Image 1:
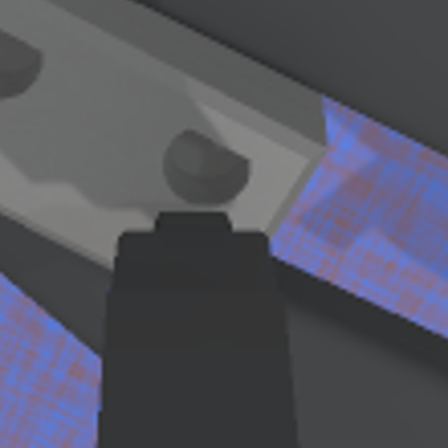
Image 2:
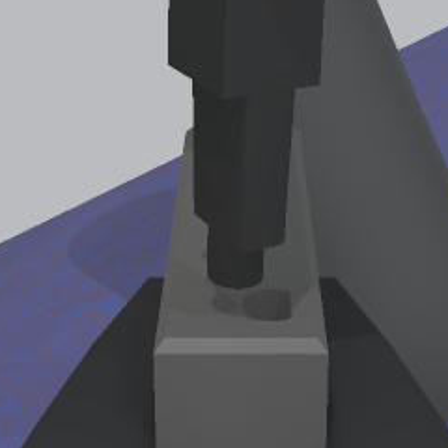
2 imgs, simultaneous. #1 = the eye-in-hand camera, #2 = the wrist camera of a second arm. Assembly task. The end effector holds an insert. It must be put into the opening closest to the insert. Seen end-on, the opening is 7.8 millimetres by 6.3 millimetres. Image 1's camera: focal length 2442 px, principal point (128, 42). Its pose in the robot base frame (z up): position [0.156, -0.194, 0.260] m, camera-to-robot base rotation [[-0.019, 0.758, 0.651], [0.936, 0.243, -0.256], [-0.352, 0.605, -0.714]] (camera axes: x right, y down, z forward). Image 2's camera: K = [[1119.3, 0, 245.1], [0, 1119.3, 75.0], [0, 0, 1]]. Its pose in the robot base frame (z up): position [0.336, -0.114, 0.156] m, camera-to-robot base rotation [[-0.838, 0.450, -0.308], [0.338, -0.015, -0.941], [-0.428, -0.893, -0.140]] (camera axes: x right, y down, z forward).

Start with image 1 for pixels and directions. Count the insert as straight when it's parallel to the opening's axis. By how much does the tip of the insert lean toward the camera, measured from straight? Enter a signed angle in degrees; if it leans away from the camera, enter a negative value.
-2°
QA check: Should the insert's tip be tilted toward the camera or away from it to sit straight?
The tip should be tilted 2° toward the camera.
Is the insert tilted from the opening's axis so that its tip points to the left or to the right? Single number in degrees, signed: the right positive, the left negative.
-1
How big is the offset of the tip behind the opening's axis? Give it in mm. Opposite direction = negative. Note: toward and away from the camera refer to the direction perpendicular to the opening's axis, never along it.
4.3
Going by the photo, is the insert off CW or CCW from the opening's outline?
It's off 29° CCW.
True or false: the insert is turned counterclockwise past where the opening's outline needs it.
True
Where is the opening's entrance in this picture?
(206, 166)
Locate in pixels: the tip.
(192, 231)
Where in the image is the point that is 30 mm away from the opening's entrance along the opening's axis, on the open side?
(207, 324)
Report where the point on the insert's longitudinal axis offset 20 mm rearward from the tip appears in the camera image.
(194, 333)
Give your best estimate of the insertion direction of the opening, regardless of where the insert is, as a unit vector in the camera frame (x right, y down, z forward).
[0.03, -0.36, 0.93]
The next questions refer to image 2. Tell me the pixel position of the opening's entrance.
(271, 304)
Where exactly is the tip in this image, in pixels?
(236, 275)
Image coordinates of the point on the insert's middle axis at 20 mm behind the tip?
(240, 116)
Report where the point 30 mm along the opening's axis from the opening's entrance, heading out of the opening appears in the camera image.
(273, 67)
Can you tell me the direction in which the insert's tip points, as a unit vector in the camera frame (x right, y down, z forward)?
[-0.03, 0.95, 0.30]
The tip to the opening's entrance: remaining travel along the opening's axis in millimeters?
4.5 mm
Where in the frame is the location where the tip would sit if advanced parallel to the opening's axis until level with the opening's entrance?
(236, 308)
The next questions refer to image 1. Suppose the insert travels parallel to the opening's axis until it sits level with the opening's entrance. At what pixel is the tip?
(193, 210)
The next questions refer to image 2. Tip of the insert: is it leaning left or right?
Left.
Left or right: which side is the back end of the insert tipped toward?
Right
